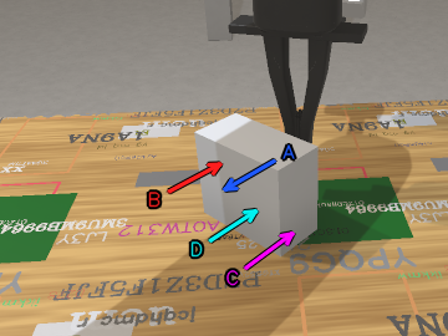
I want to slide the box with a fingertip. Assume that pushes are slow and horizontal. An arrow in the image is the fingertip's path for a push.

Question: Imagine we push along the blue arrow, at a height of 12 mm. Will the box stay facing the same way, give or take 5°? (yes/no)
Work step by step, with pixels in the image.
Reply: The push goes from [274, 161] to [225, 189].
In the image, it goes mostly left.
The center of mass is at [257, 181]. Projected to the push's height, it's at [258, 207].
The push's line passes above the center of mass.
Pushing left, above the center of mass, turns it counterclockwise.
Answer: no
